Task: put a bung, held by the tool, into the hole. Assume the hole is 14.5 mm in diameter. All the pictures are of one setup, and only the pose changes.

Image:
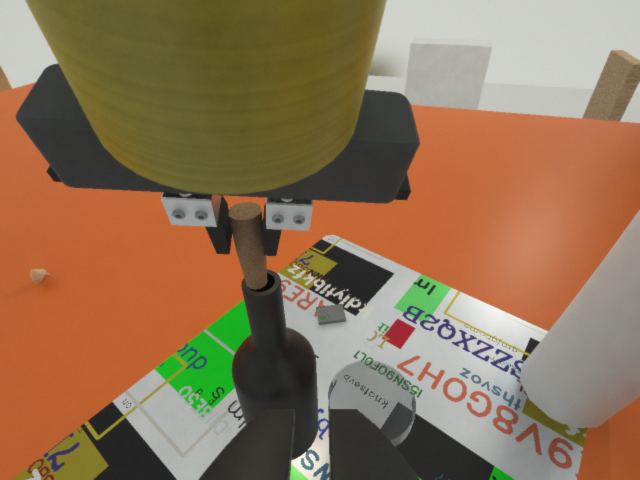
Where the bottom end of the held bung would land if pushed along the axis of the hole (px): (257, 283)

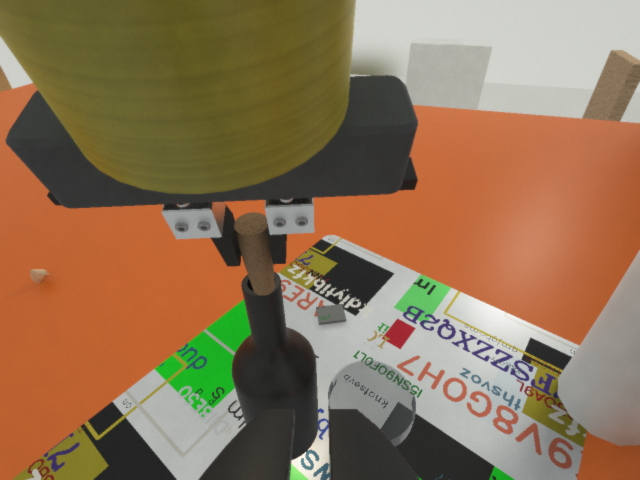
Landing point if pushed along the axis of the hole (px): (264, 288)

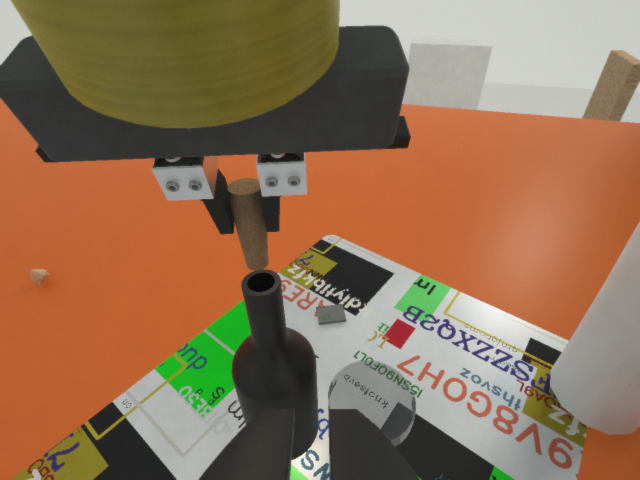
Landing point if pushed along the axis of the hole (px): (260, 281)

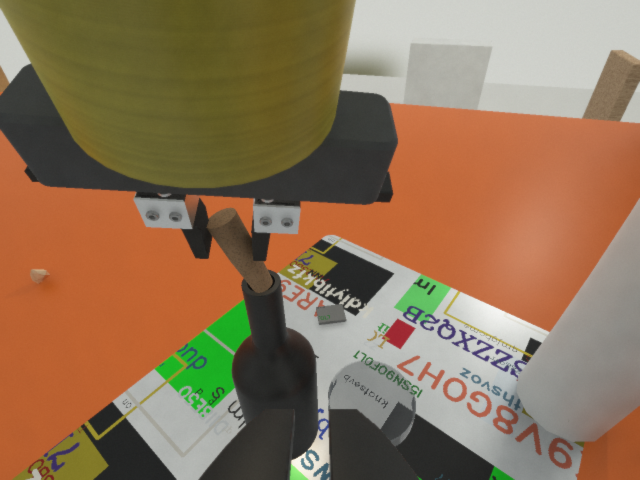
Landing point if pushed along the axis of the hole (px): (263, 287)

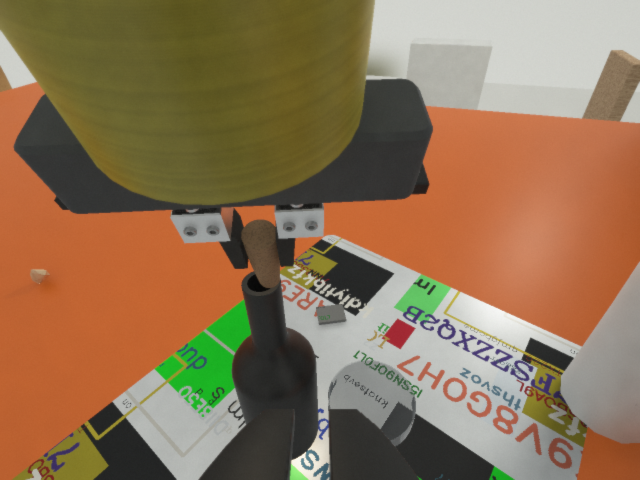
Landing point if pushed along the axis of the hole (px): (270, 281)

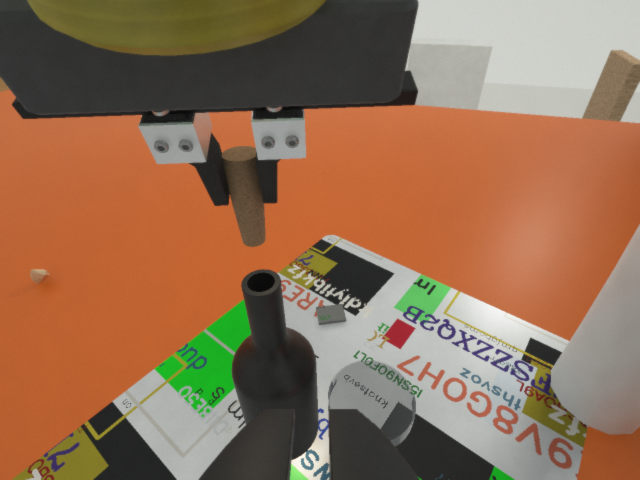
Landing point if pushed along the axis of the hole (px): (261, 282)

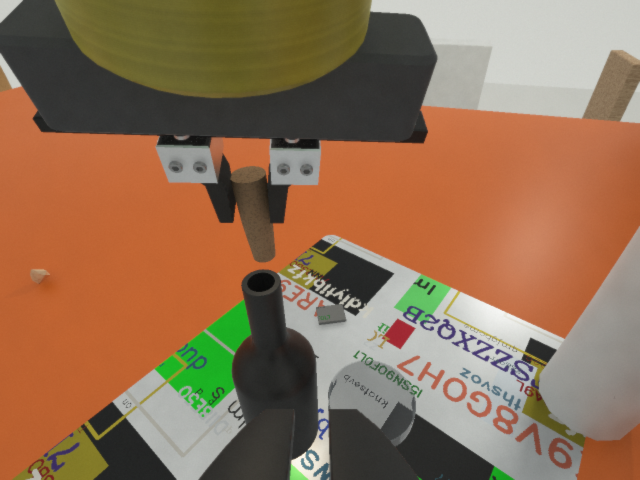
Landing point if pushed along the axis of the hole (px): (268, 284)

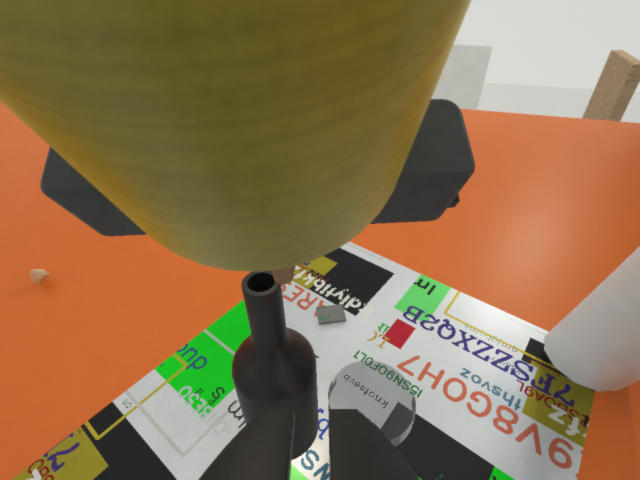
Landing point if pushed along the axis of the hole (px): (284, 279)
